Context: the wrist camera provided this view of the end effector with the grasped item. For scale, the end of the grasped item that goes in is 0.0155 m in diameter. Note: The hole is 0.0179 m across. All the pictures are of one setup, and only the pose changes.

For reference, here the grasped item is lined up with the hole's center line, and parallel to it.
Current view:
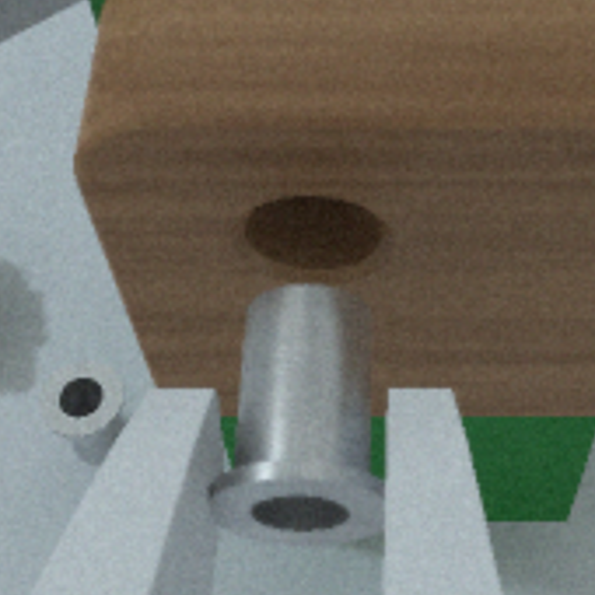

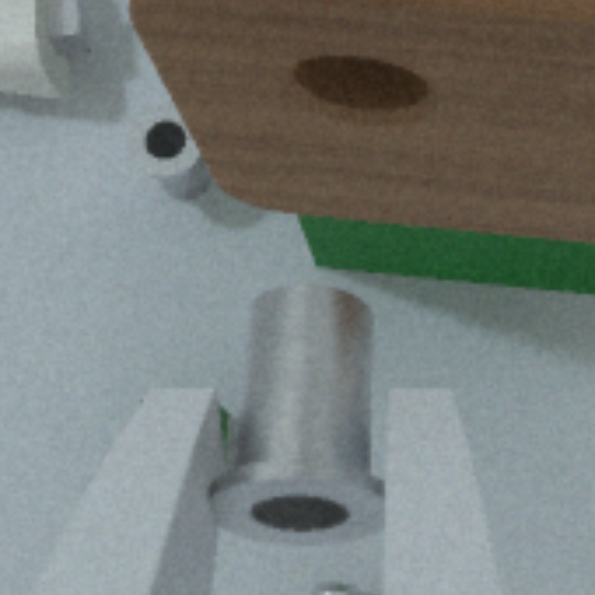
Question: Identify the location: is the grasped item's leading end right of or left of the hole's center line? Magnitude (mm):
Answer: 2.3 mm left
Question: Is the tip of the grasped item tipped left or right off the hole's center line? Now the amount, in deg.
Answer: 5° left
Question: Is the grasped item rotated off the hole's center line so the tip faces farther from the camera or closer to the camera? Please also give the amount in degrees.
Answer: 16° farther
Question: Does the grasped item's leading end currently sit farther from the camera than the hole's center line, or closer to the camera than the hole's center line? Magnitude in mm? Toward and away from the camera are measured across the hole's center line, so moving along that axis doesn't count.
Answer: 0.6 mm closer
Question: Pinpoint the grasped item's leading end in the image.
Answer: (309, 317)
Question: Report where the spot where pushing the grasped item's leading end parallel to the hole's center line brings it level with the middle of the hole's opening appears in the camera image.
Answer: (343, 88)
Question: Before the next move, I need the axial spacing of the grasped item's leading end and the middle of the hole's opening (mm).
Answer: 31.2

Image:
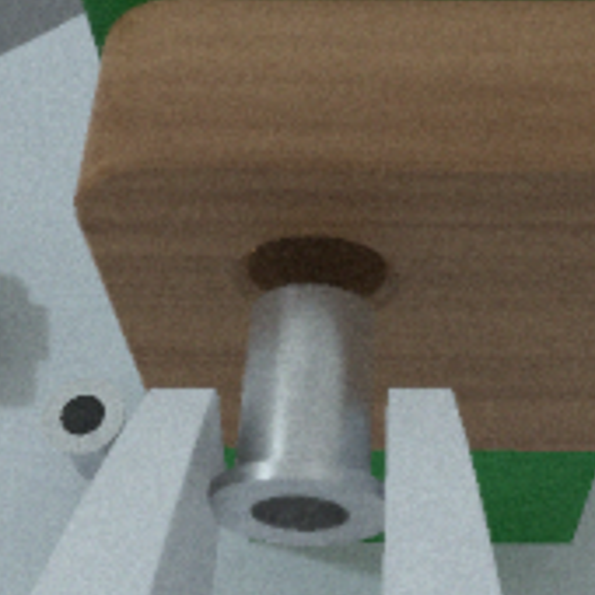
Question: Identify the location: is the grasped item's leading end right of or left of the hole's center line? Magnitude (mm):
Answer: 0.1 mm left
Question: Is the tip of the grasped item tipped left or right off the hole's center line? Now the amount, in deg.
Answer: 1° right
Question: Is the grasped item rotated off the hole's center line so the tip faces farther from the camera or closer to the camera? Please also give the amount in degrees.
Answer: 0°
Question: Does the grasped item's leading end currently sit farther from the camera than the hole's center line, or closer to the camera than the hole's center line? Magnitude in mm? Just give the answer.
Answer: 0.8 mm closer
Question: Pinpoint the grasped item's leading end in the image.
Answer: (314, 317)
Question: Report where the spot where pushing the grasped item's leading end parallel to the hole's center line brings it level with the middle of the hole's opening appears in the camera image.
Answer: (316, 278)
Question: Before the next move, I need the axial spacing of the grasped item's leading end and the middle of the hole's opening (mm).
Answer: 5.6

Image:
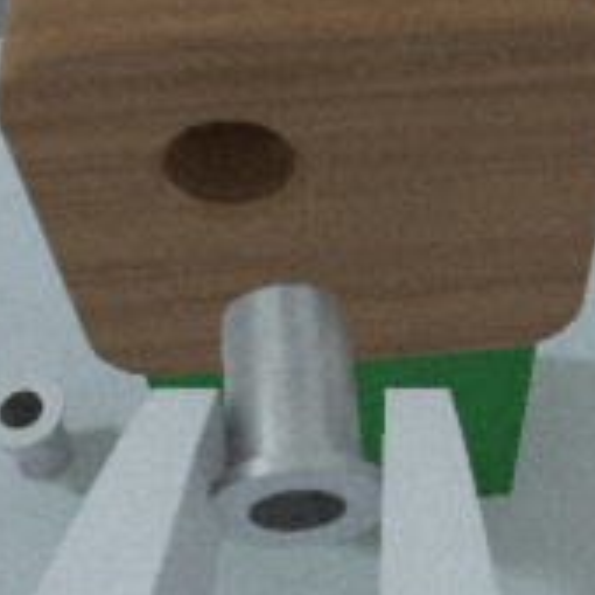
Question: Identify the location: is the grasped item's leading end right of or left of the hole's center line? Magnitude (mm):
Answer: 6.6 mm right
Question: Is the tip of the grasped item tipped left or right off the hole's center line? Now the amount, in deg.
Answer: 1° left
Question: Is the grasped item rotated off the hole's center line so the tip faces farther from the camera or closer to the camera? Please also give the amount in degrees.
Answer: 0°
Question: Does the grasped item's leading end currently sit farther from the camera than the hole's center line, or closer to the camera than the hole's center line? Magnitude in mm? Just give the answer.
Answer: 0.3 mm farther
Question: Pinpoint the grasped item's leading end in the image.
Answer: (285, 320)
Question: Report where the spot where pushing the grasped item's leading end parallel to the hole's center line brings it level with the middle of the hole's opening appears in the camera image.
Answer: (279, 173)
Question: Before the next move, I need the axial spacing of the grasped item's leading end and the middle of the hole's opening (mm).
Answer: 23.7
